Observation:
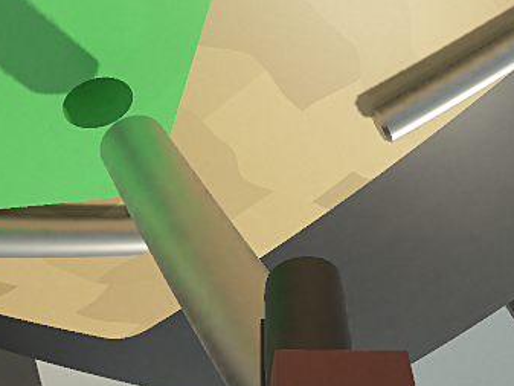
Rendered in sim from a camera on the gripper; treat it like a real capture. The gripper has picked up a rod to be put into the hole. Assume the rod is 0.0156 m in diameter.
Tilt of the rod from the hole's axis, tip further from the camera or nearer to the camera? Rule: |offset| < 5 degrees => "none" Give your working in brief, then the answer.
If it were straight, the rod would be seen about 52° from end-on
It's seen about 35° from end-on
Its rear end leans 52 - 35 = 17° nearer to the camera, so its tip points further from the camera
=> Further
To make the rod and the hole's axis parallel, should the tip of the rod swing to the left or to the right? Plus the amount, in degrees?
Right, 6 degrees
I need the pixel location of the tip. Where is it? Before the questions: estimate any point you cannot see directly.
(130,141)
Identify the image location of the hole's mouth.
(97,103)
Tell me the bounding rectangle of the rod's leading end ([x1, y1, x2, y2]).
[106, 118, 154, 163]
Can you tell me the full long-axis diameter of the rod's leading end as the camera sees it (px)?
51 px
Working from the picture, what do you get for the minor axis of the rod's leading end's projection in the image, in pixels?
42 px
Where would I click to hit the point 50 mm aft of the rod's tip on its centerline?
(222,287)
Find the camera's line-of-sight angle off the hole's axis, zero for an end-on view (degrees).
48 degrees
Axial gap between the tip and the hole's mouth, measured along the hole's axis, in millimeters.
12.8 mm
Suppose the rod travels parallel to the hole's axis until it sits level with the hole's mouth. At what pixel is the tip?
(116,100)
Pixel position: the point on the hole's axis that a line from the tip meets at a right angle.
(111,144)
